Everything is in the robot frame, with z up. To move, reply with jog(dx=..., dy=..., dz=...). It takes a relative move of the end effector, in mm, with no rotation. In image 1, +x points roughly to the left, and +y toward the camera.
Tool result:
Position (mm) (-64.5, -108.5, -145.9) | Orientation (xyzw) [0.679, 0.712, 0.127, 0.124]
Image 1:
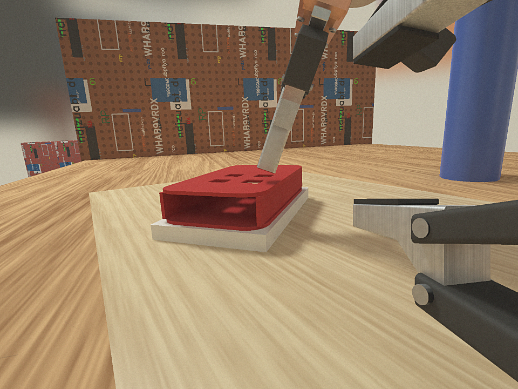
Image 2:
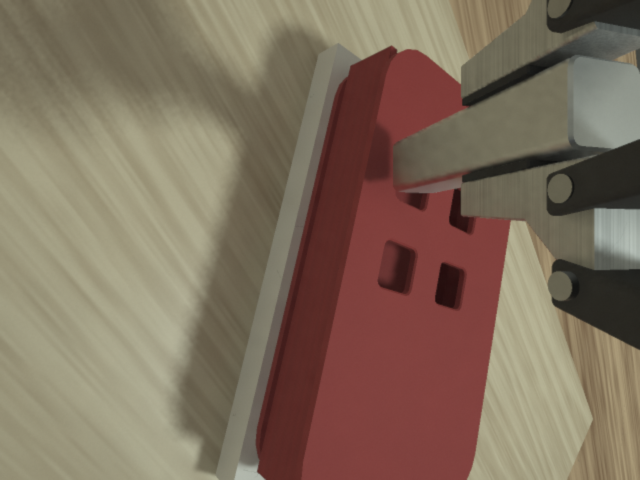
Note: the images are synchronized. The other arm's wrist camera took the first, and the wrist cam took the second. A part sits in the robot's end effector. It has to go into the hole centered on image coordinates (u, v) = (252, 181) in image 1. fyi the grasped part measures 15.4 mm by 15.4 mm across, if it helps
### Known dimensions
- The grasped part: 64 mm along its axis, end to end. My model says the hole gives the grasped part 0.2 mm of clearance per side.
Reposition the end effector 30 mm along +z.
jog(dx=0.0, dy=0.0, dz=30.0)
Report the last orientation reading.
[0.679, 0.712, 0.127, 0.124]
